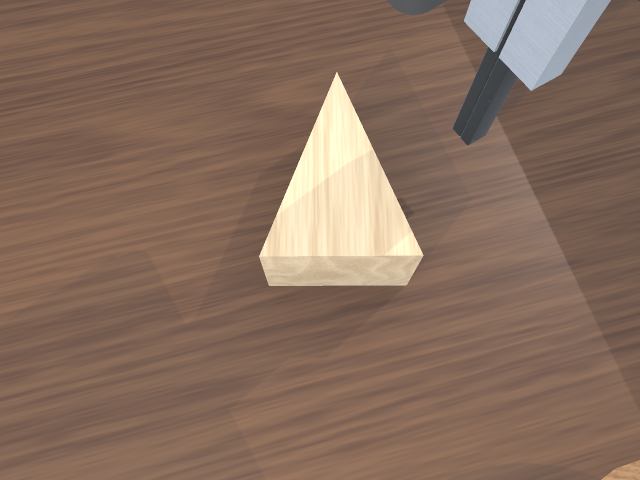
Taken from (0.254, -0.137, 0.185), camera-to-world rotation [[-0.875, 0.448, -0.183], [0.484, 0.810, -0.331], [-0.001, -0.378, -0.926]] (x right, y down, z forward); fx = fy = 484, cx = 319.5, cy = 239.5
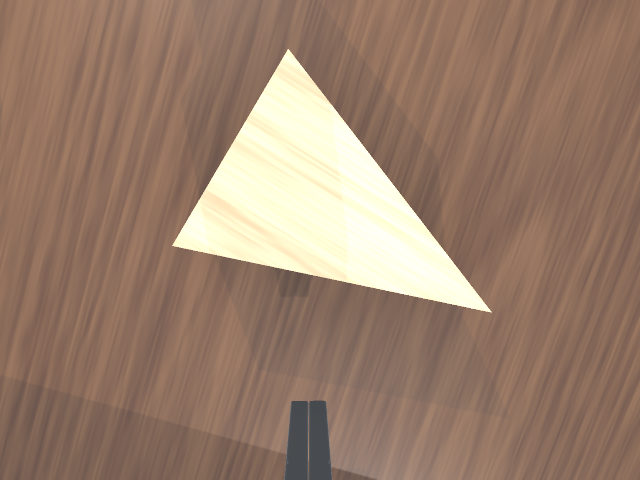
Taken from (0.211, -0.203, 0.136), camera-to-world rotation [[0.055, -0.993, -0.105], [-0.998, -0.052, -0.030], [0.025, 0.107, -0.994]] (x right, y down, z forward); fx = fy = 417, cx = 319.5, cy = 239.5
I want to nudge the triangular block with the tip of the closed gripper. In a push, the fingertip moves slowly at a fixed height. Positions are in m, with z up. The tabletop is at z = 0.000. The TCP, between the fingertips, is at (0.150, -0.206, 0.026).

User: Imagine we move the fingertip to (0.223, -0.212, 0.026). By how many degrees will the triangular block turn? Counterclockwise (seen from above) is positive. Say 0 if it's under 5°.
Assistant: 31

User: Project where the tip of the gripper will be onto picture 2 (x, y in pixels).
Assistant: (346, 147)

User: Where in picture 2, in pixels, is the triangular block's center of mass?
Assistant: (318, 204)

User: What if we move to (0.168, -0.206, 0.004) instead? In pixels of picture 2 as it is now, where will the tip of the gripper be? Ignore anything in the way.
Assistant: (313, 327)
